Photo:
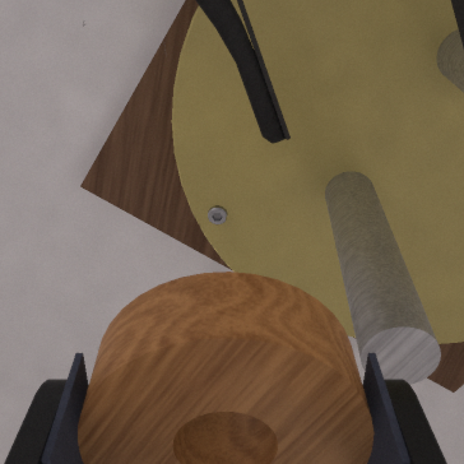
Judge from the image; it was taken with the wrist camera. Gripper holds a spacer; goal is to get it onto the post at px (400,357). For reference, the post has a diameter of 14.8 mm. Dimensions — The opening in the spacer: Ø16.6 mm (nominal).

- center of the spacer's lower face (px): (225, 372)
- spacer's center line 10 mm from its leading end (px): (225, 421)
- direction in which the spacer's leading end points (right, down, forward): [0.00, -0.45, 0.89]
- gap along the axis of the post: 6.2 mm
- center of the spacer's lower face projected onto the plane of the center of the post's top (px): (227, 347)
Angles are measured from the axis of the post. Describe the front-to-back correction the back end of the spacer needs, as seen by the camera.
Leaning toward the camera
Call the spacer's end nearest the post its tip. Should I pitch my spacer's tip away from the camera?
Yes.
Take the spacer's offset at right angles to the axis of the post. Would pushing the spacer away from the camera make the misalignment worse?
No
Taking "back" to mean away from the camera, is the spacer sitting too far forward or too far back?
too far forward
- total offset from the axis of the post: 32.8 mm
